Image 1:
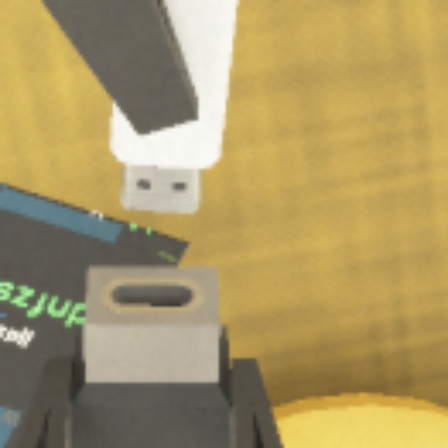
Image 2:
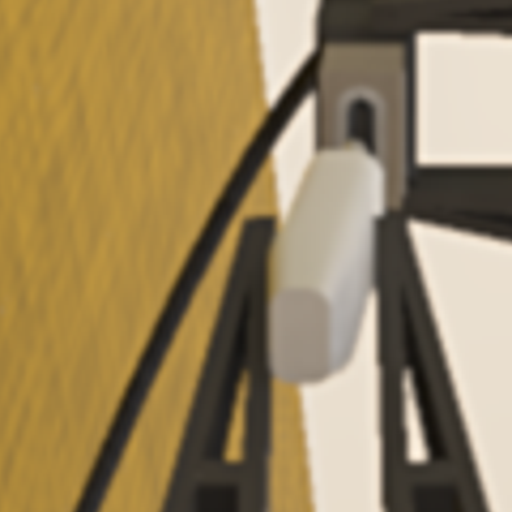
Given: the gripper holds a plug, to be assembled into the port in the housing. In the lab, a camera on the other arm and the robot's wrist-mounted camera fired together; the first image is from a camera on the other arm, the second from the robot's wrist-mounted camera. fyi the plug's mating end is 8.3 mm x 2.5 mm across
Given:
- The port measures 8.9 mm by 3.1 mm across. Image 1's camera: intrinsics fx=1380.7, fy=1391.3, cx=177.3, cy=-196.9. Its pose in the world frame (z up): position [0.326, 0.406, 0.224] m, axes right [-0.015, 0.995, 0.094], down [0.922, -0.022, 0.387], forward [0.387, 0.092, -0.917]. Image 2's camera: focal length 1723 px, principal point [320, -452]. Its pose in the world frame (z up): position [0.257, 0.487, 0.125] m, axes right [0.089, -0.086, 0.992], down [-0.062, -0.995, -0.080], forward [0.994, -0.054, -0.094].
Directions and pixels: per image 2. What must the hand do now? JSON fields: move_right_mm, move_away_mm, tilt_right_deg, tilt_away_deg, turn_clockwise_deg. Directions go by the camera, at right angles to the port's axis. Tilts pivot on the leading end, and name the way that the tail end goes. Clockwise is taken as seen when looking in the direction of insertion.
{"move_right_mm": 0.3, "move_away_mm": 0.5, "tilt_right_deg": 5, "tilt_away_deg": 3, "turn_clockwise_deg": 0}
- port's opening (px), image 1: [152, 295]
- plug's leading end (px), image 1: [159, 205]
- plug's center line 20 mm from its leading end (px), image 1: [175, 35]
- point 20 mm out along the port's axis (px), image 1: [154, 143]
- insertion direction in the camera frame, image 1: [-0.02, 0.91, 0.41]
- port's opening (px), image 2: [361, 139]
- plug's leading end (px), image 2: [353, 182]
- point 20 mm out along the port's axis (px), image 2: [352, 226]
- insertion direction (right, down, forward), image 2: [0.06, -0.06, 1.00]
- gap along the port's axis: 11.9 mm
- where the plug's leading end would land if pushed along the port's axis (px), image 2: [358, 134]
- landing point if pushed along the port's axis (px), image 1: [157, 293]
